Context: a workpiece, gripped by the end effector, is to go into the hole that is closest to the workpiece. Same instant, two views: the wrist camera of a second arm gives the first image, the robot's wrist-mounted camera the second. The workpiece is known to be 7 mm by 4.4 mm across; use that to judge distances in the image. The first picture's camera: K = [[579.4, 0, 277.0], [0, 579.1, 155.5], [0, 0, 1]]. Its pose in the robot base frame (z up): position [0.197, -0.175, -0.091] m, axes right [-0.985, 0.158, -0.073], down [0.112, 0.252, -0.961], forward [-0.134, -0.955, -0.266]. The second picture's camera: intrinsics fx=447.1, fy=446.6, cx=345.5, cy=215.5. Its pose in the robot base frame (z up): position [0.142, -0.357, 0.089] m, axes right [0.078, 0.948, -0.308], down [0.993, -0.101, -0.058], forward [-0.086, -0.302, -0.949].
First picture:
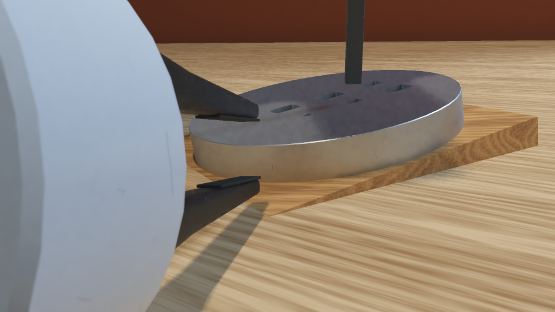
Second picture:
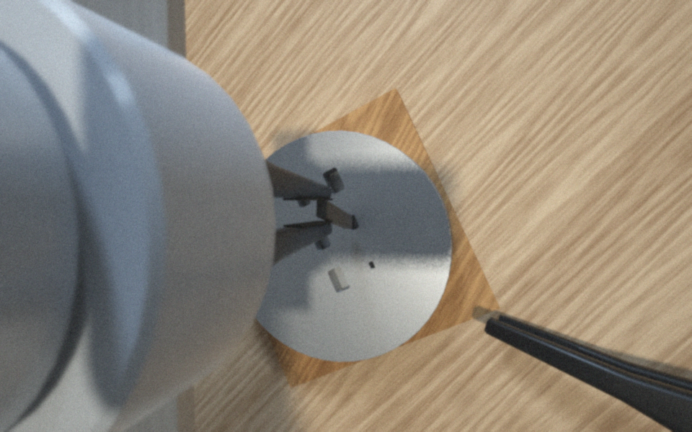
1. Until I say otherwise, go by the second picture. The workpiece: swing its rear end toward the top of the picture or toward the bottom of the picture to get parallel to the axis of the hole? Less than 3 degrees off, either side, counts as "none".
down
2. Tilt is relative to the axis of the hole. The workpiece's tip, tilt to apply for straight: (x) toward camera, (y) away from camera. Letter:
x
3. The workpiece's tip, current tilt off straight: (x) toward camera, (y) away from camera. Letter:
y
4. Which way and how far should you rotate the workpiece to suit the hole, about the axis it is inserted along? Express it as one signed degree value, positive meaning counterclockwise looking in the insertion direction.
+24.4°
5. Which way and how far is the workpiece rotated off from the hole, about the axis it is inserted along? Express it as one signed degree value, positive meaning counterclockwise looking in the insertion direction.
-24.4°
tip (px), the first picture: (352, 82)
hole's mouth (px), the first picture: (353, 101)
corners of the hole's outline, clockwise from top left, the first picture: (343, 102), (357, 98), (364, 99), (350, 103)
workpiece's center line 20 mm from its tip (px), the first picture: (354, 38)
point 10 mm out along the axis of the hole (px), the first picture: (351, 79)
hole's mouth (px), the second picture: (352, 222)
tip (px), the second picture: (347, 222)
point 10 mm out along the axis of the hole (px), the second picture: (347, 223)
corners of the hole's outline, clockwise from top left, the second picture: (345, 218), (353, 214), (359, 227), (351, 231)
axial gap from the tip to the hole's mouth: 8.2 mm
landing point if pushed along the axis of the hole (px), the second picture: (351, 221)
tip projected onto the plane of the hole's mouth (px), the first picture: (355, 100)
